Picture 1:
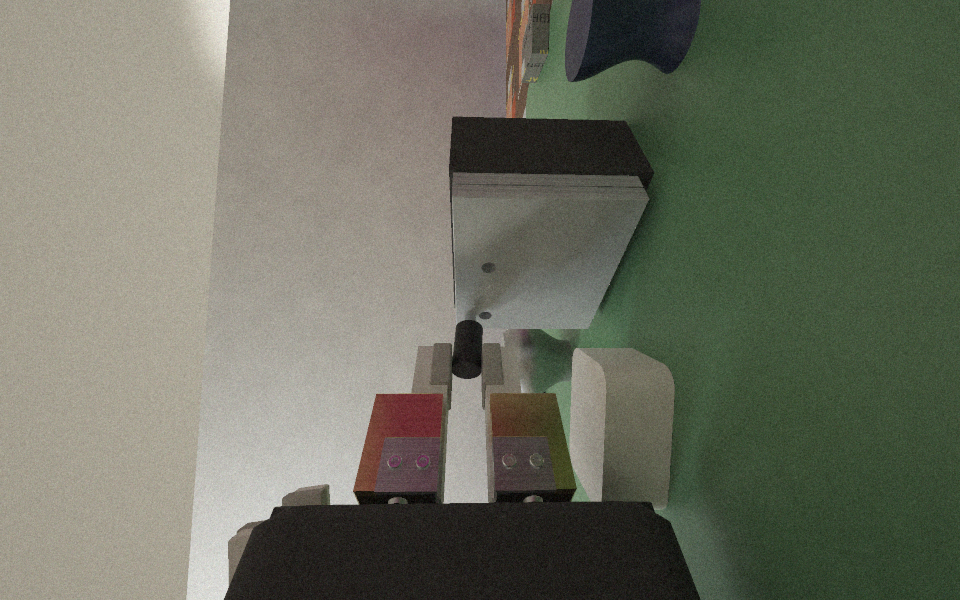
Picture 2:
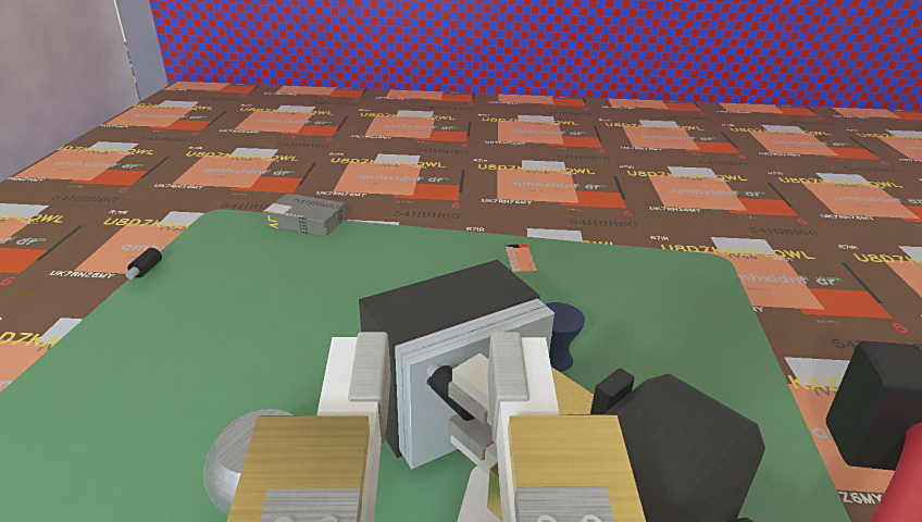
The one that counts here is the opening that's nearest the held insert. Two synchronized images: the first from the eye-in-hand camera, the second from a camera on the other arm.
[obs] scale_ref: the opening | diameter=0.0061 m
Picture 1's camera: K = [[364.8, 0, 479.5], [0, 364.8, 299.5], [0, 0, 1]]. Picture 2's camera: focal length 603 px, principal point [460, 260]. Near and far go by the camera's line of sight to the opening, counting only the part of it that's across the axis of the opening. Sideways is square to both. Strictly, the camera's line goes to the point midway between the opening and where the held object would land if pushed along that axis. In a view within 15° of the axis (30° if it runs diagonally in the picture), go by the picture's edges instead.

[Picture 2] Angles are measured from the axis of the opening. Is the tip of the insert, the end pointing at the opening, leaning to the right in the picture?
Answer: No

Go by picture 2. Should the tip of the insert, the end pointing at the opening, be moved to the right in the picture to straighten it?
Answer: Yes

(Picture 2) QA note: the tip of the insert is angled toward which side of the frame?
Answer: Left

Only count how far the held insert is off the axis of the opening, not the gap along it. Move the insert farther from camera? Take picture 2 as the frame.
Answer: Yes
